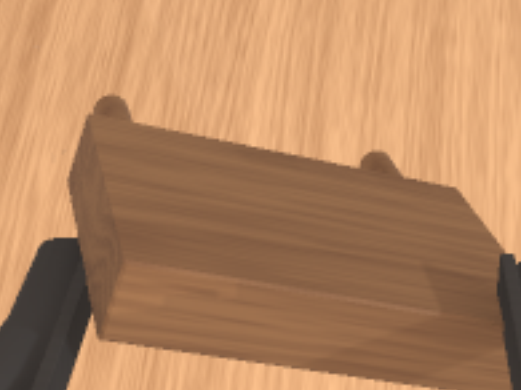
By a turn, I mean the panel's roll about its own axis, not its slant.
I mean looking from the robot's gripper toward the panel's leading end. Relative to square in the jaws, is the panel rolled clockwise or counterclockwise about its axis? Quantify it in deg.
18° clockwise

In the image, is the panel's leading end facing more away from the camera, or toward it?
Away
